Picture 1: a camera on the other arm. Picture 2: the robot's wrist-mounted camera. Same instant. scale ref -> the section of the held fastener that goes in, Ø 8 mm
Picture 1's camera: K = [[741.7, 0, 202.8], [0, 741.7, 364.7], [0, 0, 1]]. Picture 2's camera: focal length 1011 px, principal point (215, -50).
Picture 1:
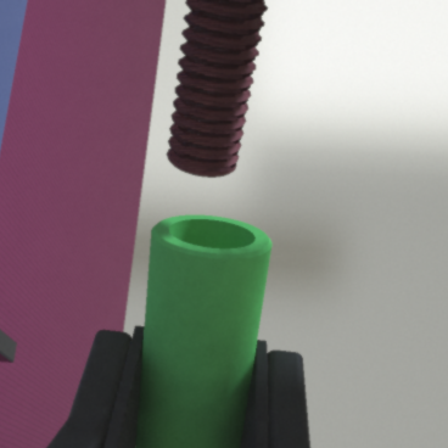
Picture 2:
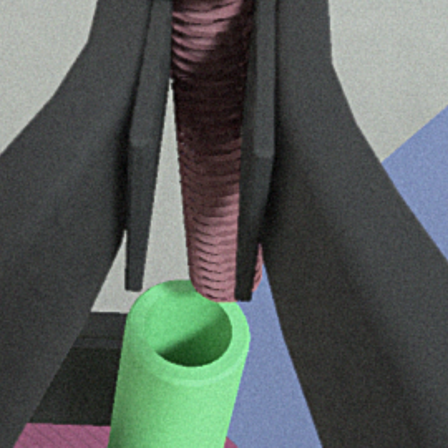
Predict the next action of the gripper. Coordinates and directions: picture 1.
Tilt the held fastener's rear end 3.1 deg to the left and 10.6 deg away from the viewer, pivoting on its tip. Shift the held fastener 0.002 m to the right and 0.003 m toward the viewer. Then push it straight in.
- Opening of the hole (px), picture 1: (212, 233)
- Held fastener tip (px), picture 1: (201, 162)
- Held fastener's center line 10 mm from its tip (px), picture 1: (216, 69)
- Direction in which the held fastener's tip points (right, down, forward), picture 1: [-0.15, 0.76, 0.63]
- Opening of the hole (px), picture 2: (188, 327)
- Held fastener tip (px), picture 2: (226, 273)
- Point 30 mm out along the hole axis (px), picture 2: (230, 118)
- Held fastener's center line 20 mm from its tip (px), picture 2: (218, 139)
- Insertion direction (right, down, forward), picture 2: [-0.14, 0.84, 0.53]
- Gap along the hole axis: 0.007 m
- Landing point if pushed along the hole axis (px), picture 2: (216, 315)
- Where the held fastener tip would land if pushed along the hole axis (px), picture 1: (195, 222)
